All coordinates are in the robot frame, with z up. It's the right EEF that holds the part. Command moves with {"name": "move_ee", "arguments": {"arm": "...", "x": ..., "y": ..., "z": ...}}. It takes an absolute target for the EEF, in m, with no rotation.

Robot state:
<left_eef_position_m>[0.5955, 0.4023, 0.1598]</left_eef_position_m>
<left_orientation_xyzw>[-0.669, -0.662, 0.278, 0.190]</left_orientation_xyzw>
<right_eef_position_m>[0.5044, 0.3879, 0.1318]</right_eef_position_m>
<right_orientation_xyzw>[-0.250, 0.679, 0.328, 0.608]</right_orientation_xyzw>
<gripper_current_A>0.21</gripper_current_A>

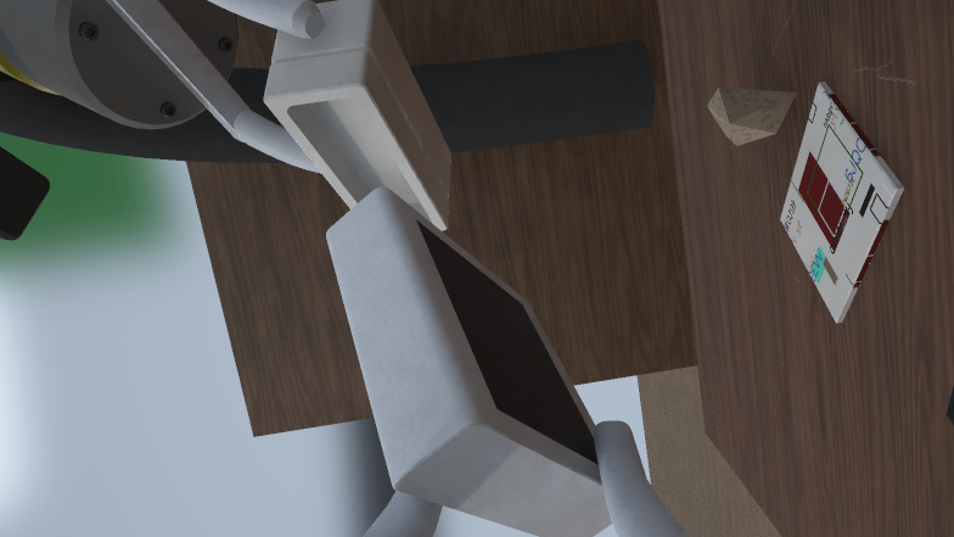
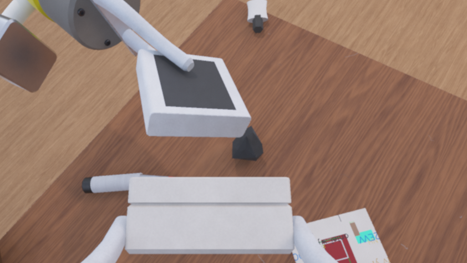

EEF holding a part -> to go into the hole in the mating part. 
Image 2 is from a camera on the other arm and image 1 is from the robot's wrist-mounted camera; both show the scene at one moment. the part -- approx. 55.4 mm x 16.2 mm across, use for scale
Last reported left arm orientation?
[-0.669, -0.662, 0.278, 0.190]
